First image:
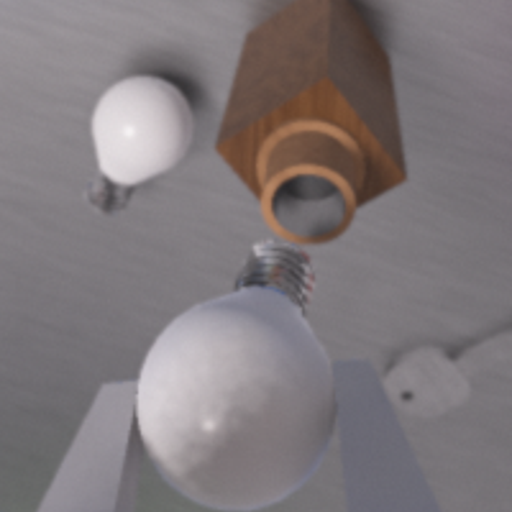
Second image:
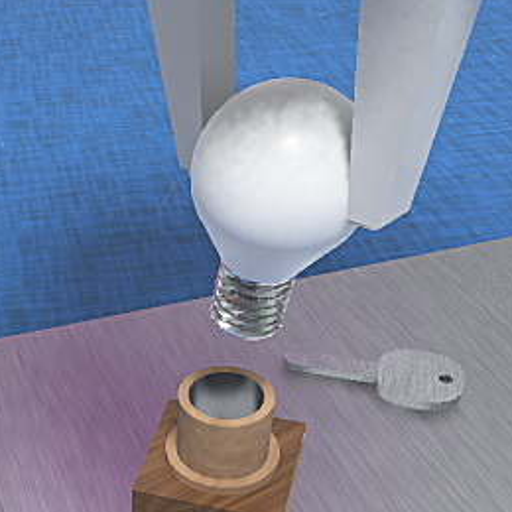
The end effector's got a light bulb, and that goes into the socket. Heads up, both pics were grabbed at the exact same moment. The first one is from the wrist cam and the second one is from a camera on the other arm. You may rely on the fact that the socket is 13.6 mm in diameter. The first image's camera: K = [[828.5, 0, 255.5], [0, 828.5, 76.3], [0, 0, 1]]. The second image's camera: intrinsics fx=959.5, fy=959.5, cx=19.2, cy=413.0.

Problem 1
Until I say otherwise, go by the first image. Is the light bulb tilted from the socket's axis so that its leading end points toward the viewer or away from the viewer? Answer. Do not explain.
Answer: Toward
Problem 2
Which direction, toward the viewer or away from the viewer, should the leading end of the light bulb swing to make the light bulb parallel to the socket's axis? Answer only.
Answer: Away
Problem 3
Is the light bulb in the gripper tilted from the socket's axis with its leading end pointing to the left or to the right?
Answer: Right
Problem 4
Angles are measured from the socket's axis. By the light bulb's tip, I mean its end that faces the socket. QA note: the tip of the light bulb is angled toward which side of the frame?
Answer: Right
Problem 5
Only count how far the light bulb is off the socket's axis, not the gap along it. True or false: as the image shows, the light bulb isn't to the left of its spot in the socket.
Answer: False
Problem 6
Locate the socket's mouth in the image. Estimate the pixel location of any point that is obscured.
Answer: (308, 205)
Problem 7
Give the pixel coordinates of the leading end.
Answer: (281, 268)
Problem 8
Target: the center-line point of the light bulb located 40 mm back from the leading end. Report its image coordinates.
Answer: (209, 481)
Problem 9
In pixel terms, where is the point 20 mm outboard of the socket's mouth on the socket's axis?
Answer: (304, 275)
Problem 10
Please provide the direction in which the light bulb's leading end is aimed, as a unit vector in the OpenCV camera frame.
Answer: [0.24, -0.43, 0.87]
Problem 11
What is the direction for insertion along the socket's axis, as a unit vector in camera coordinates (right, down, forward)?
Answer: [0.09, -0.41, 0.91]
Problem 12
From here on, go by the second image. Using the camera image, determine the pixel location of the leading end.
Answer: (245, 317)
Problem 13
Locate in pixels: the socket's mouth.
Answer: (226, 395)
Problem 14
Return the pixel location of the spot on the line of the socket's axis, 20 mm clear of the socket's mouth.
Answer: (233, 302)
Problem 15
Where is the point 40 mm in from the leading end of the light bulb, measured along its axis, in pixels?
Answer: (303, 91)
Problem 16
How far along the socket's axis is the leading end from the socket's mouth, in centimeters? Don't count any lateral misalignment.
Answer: 1.94 cm
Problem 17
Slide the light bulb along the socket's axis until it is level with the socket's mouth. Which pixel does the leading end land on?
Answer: (237, 407)
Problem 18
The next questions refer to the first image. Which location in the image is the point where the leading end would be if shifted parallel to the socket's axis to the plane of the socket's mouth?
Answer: (287, 201)
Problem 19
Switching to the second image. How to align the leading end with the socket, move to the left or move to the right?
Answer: Left
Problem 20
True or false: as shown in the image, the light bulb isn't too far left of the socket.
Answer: True
